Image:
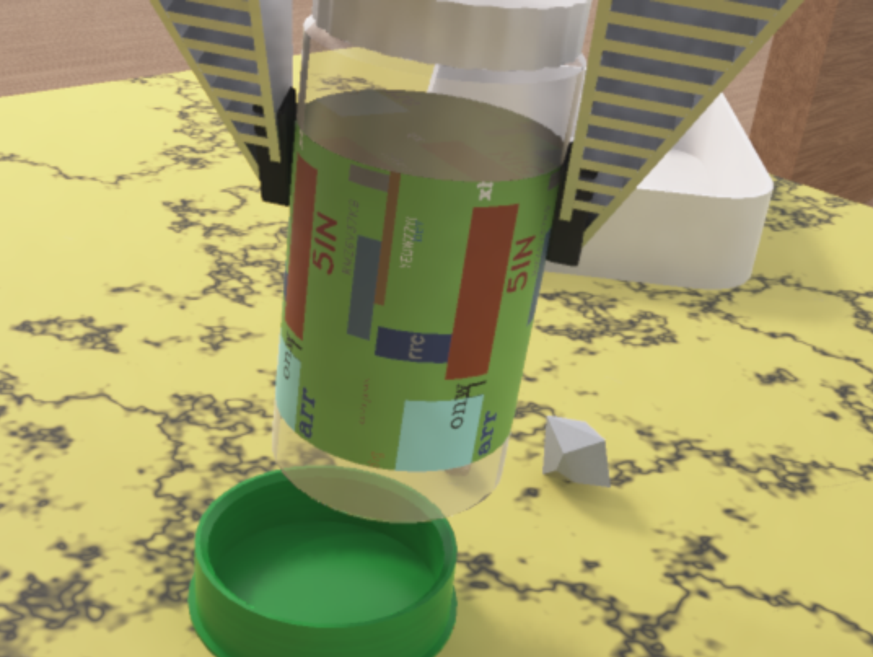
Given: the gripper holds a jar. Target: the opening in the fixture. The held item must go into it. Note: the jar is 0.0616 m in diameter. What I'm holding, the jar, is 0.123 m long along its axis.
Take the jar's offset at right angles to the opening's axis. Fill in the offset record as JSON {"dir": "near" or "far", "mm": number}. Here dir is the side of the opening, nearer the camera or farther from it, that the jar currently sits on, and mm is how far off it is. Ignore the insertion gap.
{"dir": "far", "mm": 6.0}
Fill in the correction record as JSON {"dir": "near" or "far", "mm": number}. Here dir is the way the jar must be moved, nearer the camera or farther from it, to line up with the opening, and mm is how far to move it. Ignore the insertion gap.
{"dir": "near", "mm": 6.0}
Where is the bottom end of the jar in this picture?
[387, 455]
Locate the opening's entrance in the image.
[327, 538]
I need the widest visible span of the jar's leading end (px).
216 px
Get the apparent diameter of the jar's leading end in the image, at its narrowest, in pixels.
121 px
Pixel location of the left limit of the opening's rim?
[209, 529]
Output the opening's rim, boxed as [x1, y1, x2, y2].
[207, 471, 444, 618]
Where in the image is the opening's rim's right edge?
[444, 546]
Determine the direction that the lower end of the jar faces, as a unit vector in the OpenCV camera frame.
[-0.12, 0.85, 0.51]
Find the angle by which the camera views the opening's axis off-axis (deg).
52.5 deg
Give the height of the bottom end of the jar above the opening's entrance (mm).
24.3 mm
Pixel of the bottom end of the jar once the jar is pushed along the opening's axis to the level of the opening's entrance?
[380, 528]
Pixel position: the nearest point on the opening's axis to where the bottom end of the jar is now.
[331, 464]
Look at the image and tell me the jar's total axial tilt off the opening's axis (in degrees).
2.5 deg
